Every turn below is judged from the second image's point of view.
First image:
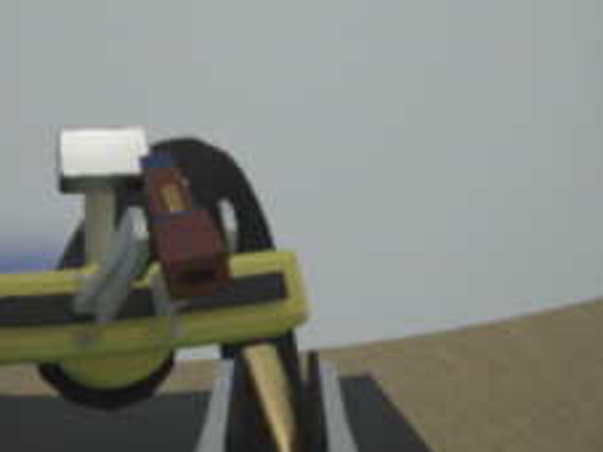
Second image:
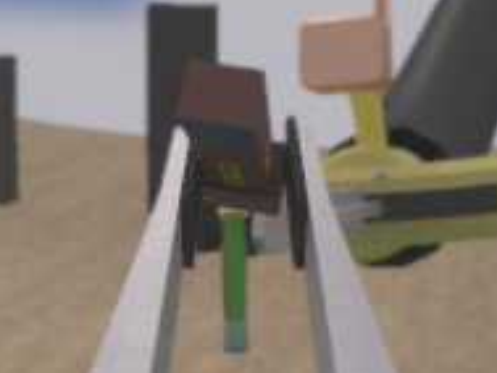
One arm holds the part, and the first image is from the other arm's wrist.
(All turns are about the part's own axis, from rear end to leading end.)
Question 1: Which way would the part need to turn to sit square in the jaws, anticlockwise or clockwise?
Anticlockwise
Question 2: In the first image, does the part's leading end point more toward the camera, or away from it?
Toward
